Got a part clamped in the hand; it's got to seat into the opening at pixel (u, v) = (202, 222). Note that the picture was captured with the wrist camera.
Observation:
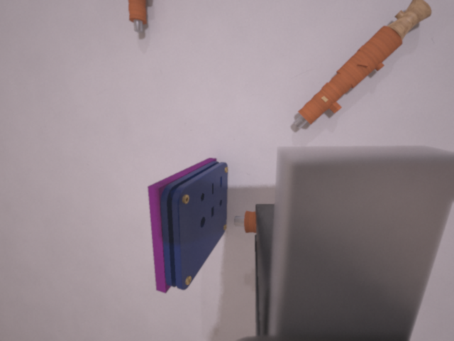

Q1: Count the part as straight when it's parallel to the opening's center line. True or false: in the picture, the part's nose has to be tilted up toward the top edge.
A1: True

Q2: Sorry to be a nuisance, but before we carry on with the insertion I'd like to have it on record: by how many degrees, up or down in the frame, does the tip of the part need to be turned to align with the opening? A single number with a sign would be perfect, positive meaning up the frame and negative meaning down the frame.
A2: +8°

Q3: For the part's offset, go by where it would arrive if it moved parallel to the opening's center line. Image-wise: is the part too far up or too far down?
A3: Too far up

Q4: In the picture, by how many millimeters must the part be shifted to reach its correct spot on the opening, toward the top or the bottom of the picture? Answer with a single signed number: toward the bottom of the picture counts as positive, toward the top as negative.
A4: +4 mm

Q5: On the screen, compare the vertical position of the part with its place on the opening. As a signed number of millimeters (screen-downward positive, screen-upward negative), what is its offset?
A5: -4 mm

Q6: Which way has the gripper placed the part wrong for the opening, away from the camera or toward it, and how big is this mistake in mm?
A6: Toward the camera, 4 mm.
